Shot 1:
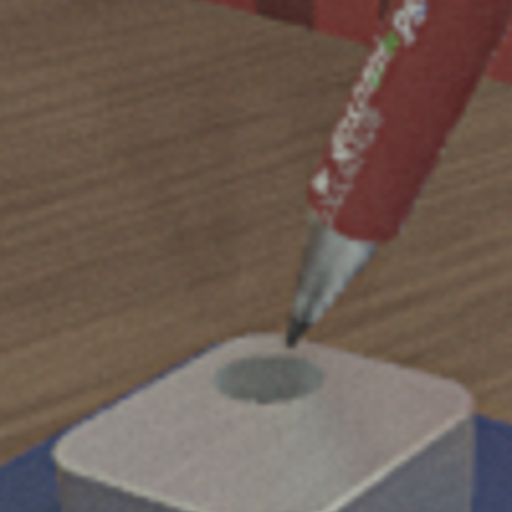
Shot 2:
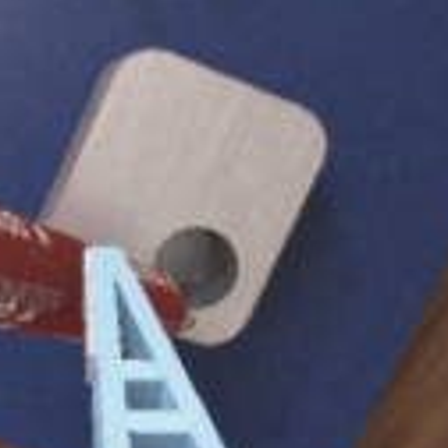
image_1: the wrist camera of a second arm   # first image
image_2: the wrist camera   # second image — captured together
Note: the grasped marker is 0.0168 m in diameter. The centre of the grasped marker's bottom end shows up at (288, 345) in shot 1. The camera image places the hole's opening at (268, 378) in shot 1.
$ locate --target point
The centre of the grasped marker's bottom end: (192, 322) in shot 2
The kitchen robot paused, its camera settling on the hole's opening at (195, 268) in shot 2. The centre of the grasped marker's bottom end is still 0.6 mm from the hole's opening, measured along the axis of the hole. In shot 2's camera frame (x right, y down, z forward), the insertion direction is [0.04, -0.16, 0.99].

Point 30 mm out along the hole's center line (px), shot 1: (260, 207)
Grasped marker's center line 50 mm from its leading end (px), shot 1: (394, 128)
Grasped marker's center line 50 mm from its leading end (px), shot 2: (116, 302)
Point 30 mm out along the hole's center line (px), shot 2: (221, 292)
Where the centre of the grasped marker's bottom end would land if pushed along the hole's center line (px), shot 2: (191, 322)
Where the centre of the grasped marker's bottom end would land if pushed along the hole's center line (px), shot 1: (289, 348)
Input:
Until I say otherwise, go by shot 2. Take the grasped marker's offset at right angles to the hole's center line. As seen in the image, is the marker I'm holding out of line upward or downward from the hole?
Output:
downward
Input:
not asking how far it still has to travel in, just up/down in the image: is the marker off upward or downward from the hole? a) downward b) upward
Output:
a
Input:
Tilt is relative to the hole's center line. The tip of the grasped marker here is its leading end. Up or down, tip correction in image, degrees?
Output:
Up 15°
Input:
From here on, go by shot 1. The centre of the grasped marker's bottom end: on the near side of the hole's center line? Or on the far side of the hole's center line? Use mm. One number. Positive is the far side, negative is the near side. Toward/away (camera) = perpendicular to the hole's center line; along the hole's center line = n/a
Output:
11.8
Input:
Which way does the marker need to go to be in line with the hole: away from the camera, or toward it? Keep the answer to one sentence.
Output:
It needs to go toward the camera.
